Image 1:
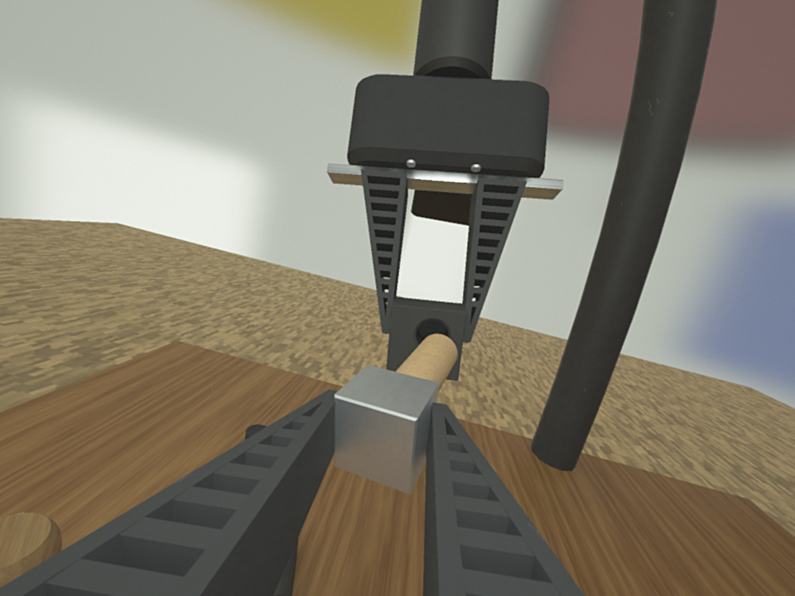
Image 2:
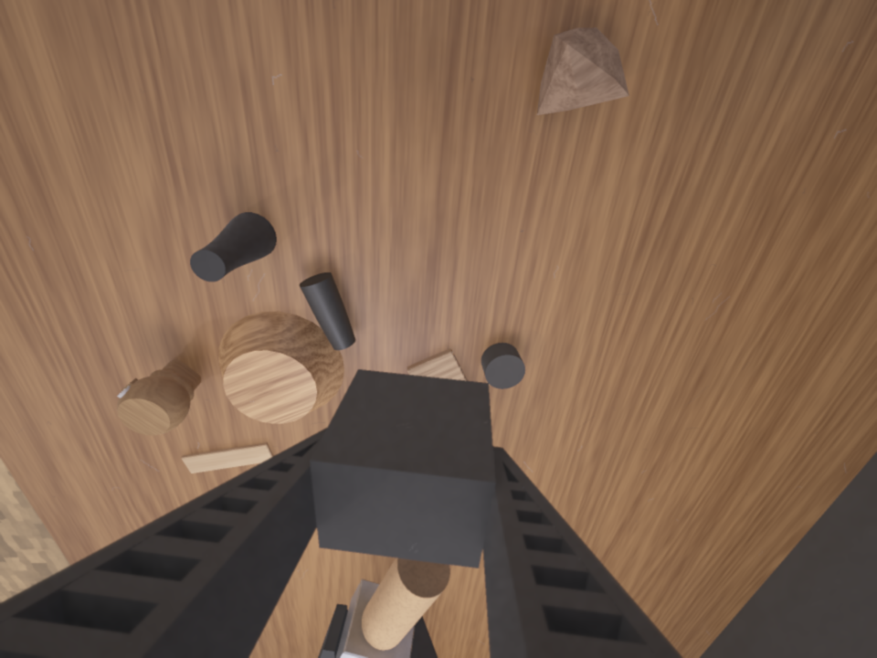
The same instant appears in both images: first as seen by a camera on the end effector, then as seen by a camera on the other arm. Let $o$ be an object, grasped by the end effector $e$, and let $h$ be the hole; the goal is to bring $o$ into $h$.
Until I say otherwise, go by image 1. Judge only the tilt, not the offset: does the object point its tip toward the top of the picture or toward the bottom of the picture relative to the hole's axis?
up
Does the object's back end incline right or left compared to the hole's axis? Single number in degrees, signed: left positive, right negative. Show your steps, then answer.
Tip at (438, 352)
50 mm back along its center line: (394, 413)
If it were straight, that would be at (443, 403)
The difference has a component of 48.8 px left
At about 3.39 px/mm, that's 48.8 / 3.39 = 14.4 mm
Its back end leans asin(14.4 / 50) = 17° that way, so its tip points right
Answer: 17
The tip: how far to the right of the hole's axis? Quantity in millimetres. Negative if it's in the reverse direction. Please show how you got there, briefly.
Tip at (438, 352), hole at (432, 336)
Gap along the axis ≈ 24.0 mm
Pushed straight in, it lands at (437, 337)
Its miss has a component of 5.1 px right
Scale that way ≈ 2.01 px/mm
Offset = 5.1 / 2.01 = 2.5 mm
Answer: 2.5
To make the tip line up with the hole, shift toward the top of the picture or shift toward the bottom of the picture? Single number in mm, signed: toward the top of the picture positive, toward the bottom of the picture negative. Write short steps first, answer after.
Tip at (438, 352), hole at (432, 336)
Gap along the axis ≈ 24.0 mm
Pushed straight in, it lands at (437, 337)
Its miss has a component of 0.8 px toward the bottom of the picture
Scale that way ≈ 1.94 px/mm
Offset = 0.8 / 1.94 = 0.4 mm
Answer: 0.4
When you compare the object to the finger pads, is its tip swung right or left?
right
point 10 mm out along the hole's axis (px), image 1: (432, 342)
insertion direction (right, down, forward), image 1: [0.10, -0.17, 0.98]
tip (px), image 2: (424, 566)
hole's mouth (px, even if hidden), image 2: (419, 509)
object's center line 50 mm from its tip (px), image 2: (381, 625)
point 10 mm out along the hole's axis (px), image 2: (417, 534)
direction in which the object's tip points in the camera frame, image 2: [0.33, -0.77, -0.55]
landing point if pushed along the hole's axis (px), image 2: (429, 510)
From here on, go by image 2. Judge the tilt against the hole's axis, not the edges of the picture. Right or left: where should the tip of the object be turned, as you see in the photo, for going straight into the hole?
left
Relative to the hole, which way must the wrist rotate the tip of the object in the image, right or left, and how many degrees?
Left, 16 degrees
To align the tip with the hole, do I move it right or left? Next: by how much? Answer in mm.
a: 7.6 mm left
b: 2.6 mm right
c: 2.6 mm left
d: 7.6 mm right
c
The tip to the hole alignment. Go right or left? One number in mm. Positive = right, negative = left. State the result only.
-2.6
